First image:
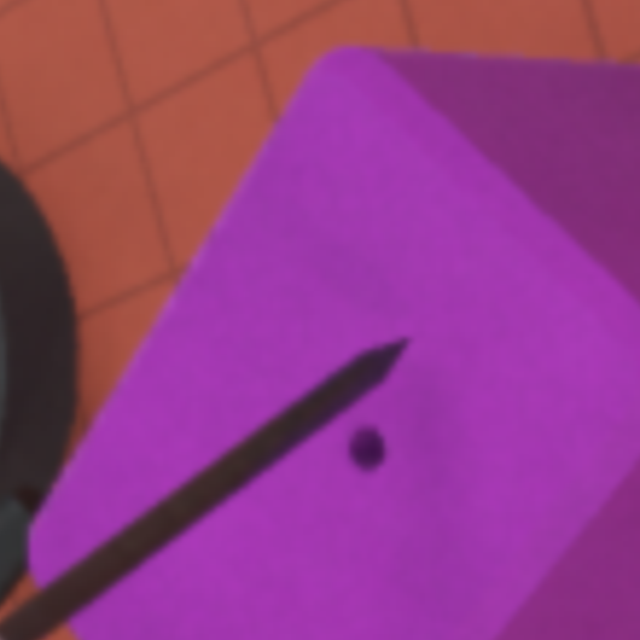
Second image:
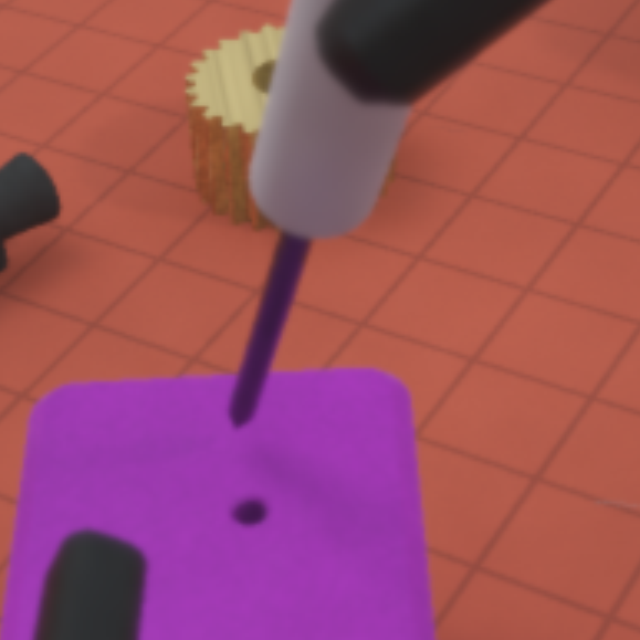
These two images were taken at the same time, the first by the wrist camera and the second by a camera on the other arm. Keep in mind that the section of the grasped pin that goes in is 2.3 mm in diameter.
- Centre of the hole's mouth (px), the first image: [363, 449]
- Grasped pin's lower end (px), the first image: [407, 340]
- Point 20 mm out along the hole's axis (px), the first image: [141, 477]
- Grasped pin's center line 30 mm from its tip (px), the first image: [53, 606]
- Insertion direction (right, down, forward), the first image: [0.74, -0.10, 0.66]
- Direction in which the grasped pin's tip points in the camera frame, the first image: [0.72, -0.51, 0.47]
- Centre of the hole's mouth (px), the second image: [249, 510]
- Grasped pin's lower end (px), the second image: [236, 428]
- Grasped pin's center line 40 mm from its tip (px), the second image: [322, 153]
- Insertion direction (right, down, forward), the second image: [0.09, 0.70, 0.71]
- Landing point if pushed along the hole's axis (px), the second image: [237, 441]
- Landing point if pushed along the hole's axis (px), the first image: [422, 339]
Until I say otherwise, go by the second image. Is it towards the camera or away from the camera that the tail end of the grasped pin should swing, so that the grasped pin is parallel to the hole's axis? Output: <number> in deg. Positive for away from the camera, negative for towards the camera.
24.3
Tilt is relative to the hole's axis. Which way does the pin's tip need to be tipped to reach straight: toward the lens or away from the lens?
Toward the lens, by 24.3°.
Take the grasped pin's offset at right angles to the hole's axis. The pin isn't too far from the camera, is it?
Yes, it is.
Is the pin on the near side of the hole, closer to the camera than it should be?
No
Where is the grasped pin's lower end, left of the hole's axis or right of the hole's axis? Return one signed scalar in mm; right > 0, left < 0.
-0.4
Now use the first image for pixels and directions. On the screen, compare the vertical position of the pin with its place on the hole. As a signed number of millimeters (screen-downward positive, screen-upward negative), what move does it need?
+6.2 mm
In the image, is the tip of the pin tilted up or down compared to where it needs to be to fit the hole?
up
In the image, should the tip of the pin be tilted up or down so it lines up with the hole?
down
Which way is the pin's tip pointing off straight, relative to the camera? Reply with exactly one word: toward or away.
toward
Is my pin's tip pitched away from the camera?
No.
